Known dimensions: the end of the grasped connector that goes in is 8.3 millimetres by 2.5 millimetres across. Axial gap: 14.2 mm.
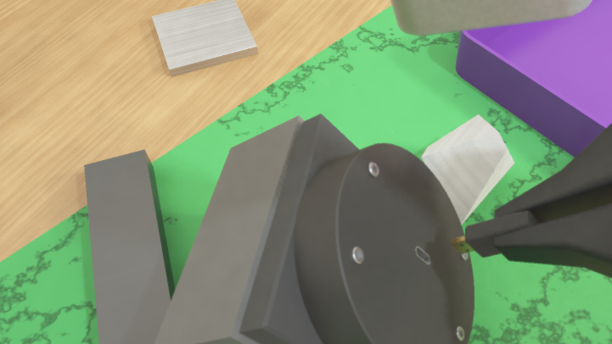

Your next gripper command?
It's lined up and straight, so slide it straight in.

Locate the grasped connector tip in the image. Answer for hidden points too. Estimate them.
[456, 246]

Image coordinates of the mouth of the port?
[422, 255]

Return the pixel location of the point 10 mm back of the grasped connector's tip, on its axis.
[482, 240]

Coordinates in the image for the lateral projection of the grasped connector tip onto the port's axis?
[456, 246]

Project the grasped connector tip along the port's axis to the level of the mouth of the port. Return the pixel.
[422, 255]
